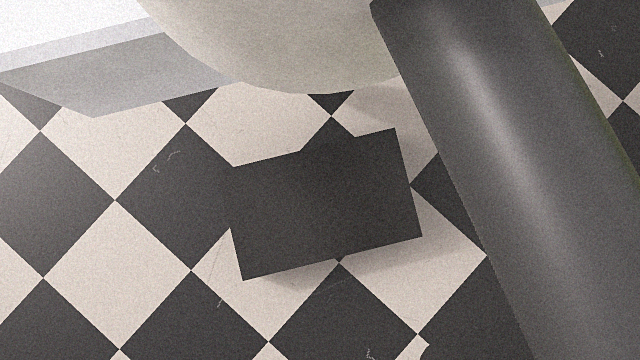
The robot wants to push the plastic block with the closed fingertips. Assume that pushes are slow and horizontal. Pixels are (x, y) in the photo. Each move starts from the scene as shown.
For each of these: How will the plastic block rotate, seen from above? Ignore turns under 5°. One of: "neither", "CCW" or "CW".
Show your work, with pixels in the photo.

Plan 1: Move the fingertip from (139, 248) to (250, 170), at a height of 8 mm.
Center of mass: (319, 204)
Looking along the push, its line passes 28 mm left of the center of mass.
Pushing on the left turns it clockwise.
Answer: CW

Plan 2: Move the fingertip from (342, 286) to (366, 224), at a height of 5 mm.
Center of mass: (319, 204)
Looking along the push, its line passes 22 mm right of the center of mass.
Pushing on the right turns it counterclockwise.
Answer: CCW

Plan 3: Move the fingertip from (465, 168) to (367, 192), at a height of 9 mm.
Center of mass: (319, 204)
The line of the push goes through the center of mass.
That leaves almost no lever to turn it.
Answer: neither
